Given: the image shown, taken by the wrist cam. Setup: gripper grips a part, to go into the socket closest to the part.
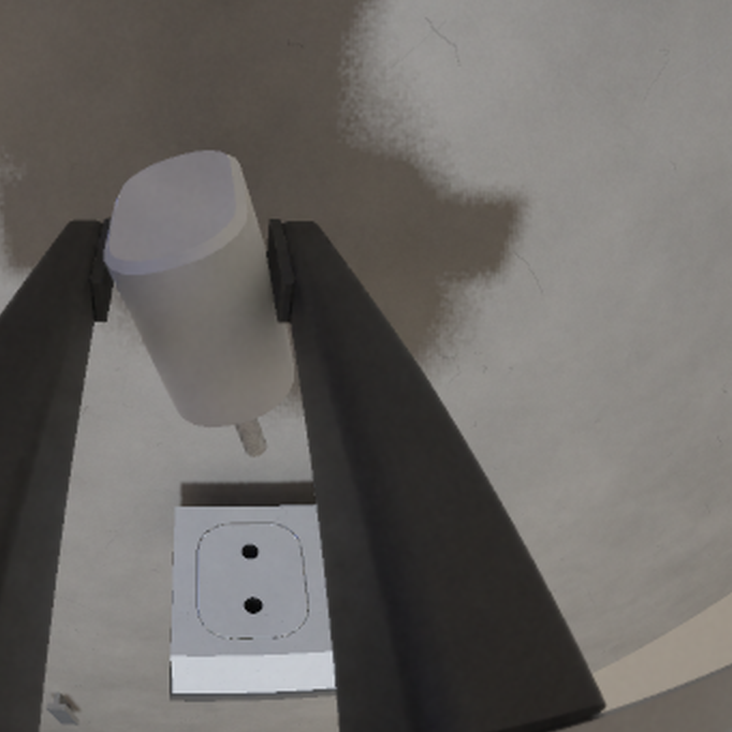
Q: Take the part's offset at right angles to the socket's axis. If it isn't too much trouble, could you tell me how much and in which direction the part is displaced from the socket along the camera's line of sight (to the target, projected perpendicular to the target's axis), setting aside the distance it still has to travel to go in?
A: 5.8 mm toward the camera
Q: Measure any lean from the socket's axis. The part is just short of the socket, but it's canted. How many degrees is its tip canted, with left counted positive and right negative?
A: -18°
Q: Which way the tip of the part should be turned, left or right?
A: It should be turned to the left.
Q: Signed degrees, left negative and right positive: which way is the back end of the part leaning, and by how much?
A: -18°
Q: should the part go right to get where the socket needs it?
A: yes
